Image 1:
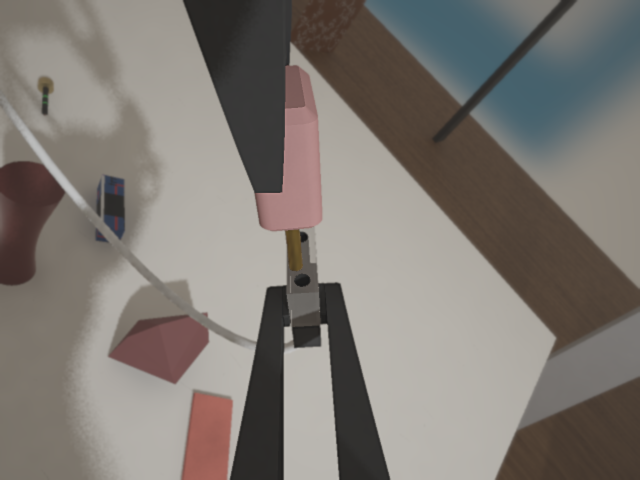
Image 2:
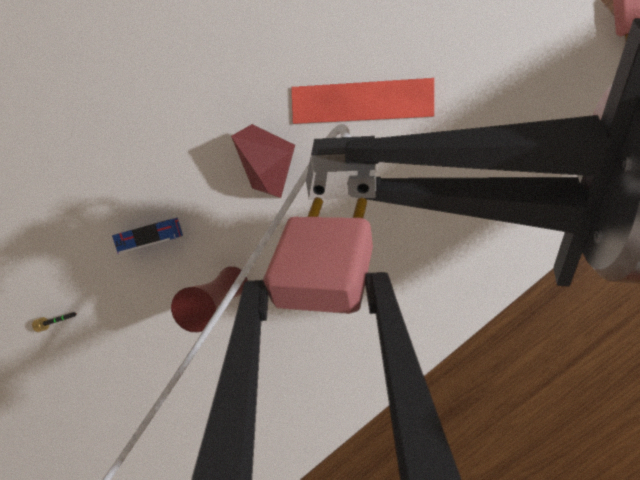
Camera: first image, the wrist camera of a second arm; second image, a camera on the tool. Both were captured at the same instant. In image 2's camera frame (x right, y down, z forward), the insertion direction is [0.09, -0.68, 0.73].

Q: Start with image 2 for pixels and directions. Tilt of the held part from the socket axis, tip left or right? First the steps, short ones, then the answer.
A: Tip at (340, 200)
50 mm back along its center line: (313, 289)
If it were straight, that would be at (331, 289)
The difference has a component of 18.5 px left
At about 2.88 px/mm, that's 18.5 / 2.88 = 6.4 mm
Its rear end leans asin(6.4 / 50) = 7° that way, so its tip points right
=> Right
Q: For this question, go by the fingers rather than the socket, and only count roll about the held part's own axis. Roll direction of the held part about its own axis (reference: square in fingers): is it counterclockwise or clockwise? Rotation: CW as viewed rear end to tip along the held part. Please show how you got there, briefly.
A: Across its tip, its midline runs from (314, 200) to (367, 201)
Square in the fingers, that would run from (313, 198) to (367, 203)
So it's rolled about 6° counterclockwise
=> Counterclockwise
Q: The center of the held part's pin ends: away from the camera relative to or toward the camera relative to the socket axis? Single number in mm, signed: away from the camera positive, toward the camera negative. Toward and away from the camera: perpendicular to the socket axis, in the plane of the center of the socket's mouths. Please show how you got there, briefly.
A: Image 2: tip at (340, 200), socket at (340, 189)
Image 1: tip at (294, 247), socket at (301, 257)
Let g be the gap along the axis, d the offset away from image 2's camera, and s the offset to the right in image 2
s ≈ 0.2 mm
In image 2 it looks 4.8 mm out along the axis: 0.6 g + 0.8 d = 4.8
In image 1 it looks -2.1 mm across the axis (right is positive): -0.98 d - 0.2 s = -2.1
Solving: g = 5.2 mm, d = 2.1 mm
=> 2.1
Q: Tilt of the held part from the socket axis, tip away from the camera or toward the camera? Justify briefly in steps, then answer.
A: Tip at (340, 200)
50 mm back along its center line: (313, 289)
If it were straight, that would be at (331, 289)
The difference has a component of 2.6 px away from the camera
At about 1.9 px/mm, that's 2.6 / 1.9 = 1.4 mm
Its rear end leans asin(1.4 / 50) = 2° that way, so its tip points toward the camera
=> Toward
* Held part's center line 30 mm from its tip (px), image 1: (286, 169)
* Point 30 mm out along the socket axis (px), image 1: (295, 191)
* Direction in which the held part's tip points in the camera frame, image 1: [0.04, 0.76, 0.65]
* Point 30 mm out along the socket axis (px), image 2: (336, 236)
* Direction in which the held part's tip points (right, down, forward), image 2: [0.22, -0.68, 0.70]
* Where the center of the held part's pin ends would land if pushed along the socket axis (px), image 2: (340, 193)
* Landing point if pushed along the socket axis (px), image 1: (295, 257)
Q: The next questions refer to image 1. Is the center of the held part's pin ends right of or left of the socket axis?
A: Left
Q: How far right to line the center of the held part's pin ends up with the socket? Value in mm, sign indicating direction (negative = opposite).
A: 2.1
